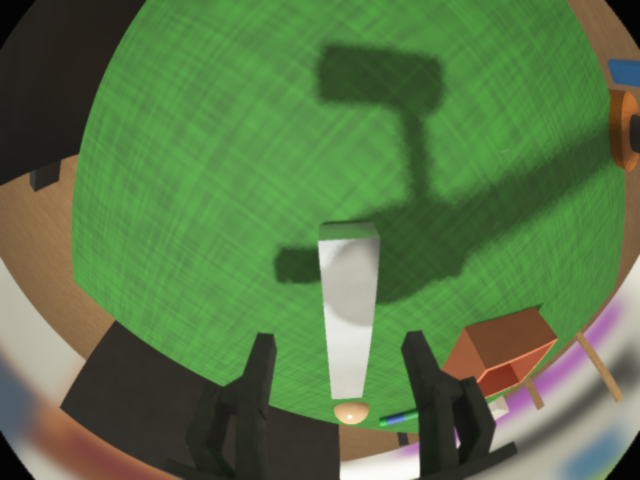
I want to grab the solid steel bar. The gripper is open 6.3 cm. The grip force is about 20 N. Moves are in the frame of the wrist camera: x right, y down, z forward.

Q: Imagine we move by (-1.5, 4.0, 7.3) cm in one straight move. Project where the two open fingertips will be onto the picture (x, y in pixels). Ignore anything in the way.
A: (275, 347) and (351, 348)

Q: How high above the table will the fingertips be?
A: 0.4 cm

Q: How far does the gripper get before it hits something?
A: About 5.8 cm

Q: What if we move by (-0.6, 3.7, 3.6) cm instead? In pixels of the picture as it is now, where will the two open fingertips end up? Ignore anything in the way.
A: (279, 367) and (371, 367)

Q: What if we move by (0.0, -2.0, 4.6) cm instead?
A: (287, 286) and (382, 285)

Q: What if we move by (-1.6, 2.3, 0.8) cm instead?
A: (253, 371) and (367, 374)

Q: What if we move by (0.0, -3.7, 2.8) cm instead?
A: (282, 261) and (391, 262)

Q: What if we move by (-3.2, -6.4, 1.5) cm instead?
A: (222, 214) and (339, 213)

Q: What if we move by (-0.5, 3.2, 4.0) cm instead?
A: (281, 358) and (372, 358)

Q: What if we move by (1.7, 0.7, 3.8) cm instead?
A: (312, 328) and (406, 324)
